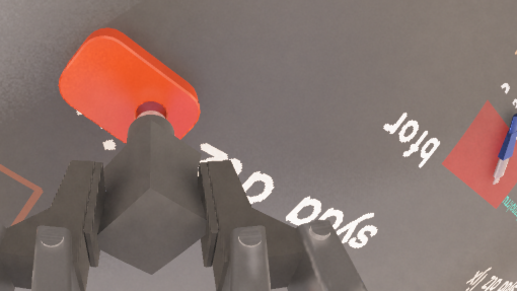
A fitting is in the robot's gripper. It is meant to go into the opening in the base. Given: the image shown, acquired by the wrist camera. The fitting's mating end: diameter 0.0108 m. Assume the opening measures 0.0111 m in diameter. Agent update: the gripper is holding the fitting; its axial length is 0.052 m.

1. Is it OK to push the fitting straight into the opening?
Yes. It's lined up and straight, so guide it straight in.
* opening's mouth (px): (151, 116)
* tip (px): (151, 123)
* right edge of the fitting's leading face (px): (166, 123)
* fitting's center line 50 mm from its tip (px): (150, 229)
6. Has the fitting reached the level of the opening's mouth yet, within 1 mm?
no
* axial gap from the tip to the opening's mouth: 6 mm
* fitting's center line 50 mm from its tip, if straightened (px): (150, 229)
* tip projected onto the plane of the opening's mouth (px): (151, 116)
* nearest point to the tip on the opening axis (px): (151, 123)
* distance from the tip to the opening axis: 0 mm
